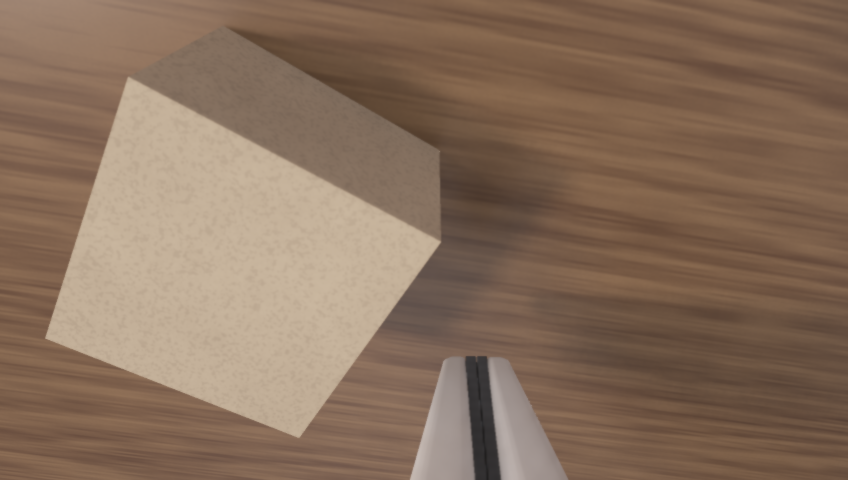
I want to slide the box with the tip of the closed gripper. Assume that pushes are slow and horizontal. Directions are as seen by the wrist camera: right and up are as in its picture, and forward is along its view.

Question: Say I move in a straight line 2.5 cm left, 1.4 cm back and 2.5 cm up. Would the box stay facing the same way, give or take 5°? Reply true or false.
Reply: false

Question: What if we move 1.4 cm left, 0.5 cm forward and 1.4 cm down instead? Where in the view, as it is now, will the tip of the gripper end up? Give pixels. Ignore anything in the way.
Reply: [414, 417]

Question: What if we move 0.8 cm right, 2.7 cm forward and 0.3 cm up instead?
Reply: [494, 333]

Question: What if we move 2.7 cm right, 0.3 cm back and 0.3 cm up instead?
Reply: [593, 355]

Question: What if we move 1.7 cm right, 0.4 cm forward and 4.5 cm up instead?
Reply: [545, 172]
